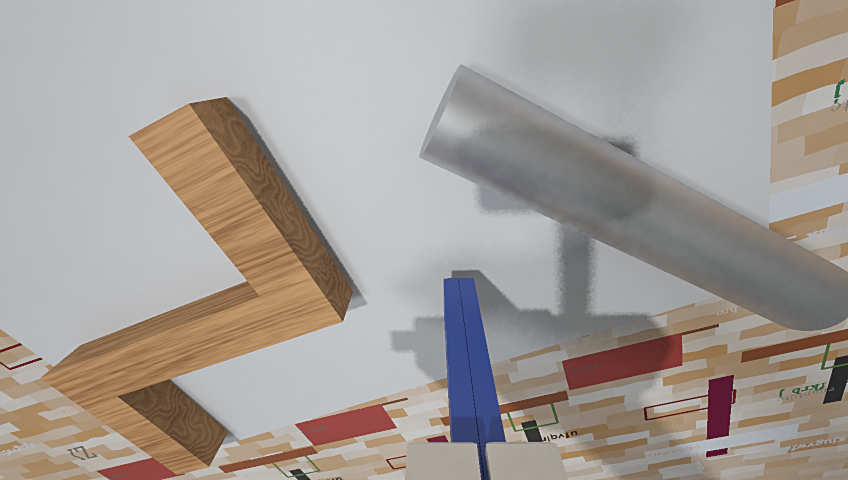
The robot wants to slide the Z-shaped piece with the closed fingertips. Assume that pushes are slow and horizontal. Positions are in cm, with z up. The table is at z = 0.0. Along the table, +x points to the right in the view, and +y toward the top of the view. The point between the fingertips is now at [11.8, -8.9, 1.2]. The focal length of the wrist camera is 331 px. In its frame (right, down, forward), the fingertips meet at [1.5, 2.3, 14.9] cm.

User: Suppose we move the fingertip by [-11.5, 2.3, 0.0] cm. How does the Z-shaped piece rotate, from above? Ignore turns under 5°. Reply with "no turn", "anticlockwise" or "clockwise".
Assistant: anticlockwise
